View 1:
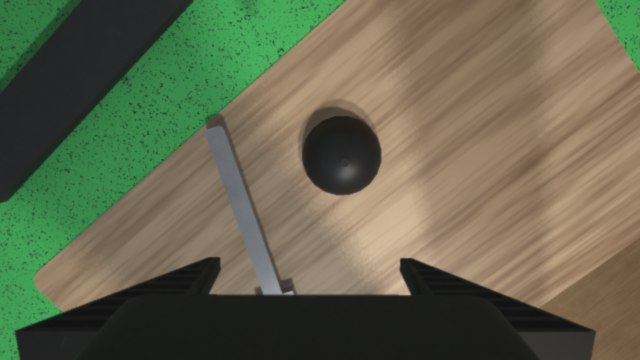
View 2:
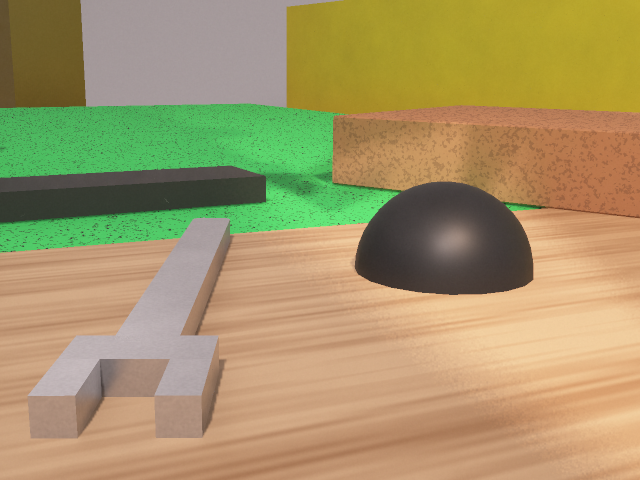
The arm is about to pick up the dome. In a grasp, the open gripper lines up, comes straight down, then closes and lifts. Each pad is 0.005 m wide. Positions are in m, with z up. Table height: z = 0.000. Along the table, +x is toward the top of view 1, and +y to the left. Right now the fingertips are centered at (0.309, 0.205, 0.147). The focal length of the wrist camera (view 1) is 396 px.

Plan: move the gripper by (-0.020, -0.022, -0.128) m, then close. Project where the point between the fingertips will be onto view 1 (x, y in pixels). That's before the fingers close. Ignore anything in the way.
(342, 211)

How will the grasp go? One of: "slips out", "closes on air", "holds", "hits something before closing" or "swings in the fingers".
closes on air
